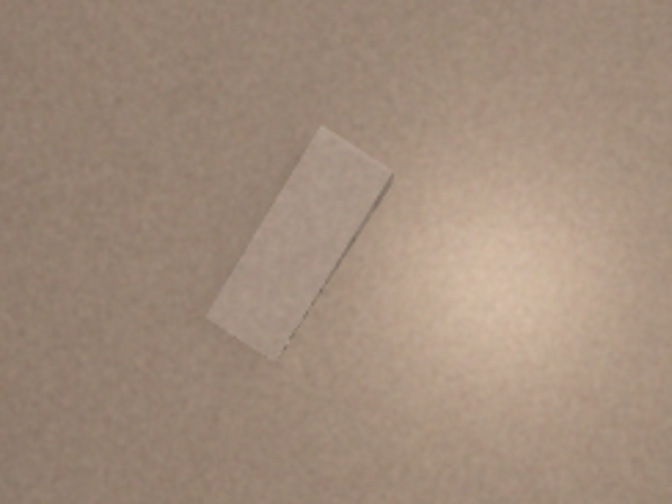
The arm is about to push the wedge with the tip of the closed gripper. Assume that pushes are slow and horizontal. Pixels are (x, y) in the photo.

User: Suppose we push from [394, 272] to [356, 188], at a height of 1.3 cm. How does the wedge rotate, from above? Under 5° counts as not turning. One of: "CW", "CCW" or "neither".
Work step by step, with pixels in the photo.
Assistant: In the photo, it goes mostly up.
The center of mass is at [315, 222].
The push's line passes right of the center of mass.
Pushing up, right of the center of mass, turns it counterclockwise.
Answer: CCW
